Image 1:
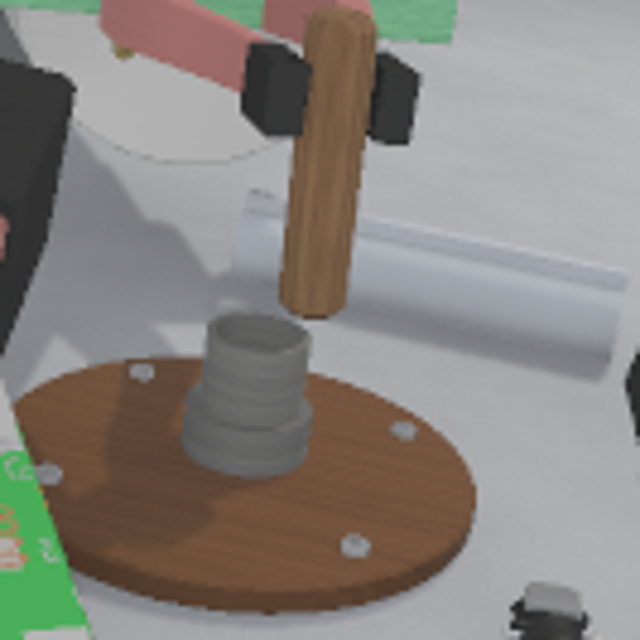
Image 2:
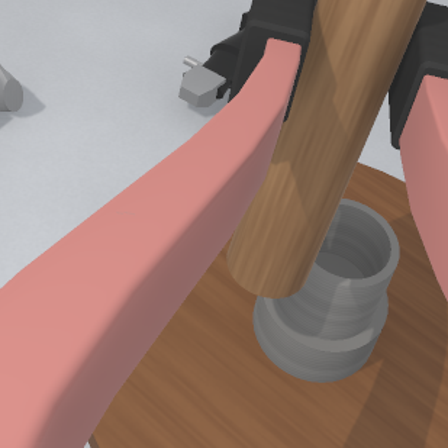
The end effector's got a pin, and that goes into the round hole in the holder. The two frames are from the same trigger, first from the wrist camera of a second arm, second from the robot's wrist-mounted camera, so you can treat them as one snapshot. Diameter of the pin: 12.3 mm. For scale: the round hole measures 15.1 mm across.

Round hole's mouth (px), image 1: [259, 332]
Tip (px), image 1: [310, 308]
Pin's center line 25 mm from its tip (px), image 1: [325, 178]
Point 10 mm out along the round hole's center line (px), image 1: [267, 277]
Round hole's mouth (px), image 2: [346, 239]
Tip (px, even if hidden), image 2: [264, 271]
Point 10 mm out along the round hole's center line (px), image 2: [363, 195]
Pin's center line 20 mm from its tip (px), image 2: [305, 167]
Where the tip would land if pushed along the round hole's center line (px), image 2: [263, 274]
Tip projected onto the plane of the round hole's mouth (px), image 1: [310, 311]
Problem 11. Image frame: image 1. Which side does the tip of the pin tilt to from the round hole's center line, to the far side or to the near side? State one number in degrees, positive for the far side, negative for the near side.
+6
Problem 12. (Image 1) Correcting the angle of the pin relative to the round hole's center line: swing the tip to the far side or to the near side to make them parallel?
Near side
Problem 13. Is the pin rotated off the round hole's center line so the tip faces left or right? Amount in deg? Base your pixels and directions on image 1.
2° right
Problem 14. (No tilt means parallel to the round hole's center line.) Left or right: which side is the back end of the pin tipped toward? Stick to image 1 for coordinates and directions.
Left
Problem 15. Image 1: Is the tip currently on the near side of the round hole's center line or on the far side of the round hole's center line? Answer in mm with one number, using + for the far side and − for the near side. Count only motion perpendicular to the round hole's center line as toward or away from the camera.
+13.4
